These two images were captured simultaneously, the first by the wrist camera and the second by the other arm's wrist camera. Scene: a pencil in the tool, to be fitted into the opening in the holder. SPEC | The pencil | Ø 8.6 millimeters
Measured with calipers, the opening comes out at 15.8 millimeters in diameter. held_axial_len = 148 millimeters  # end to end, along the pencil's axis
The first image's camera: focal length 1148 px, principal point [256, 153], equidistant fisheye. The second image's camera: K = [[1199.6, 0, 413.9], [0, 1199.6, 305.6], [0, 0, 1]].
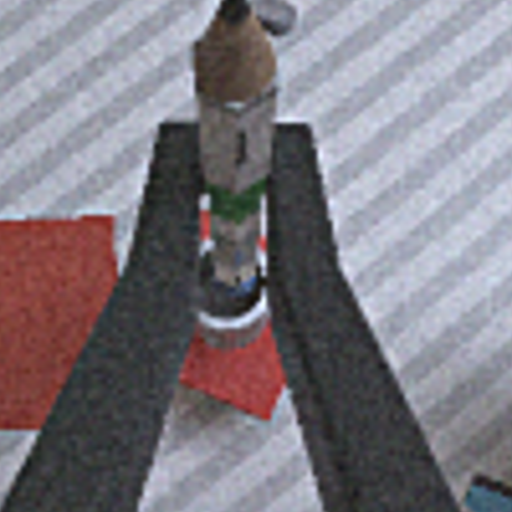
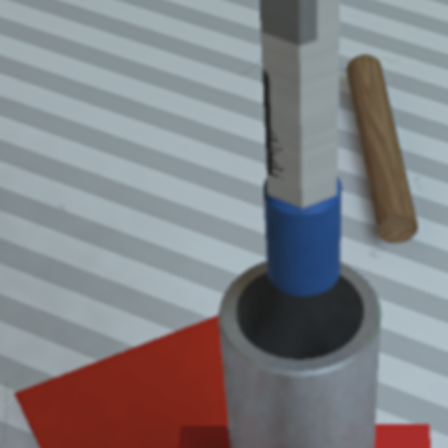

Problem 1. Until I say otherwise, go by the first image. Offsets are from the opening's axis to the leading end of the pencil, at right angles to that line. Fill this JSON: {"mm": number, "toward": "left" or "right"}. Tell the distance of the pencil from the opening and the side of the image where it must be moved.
{"mm": 1.5, "toward": "left"}

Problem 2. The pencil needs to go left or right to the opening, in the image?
Left
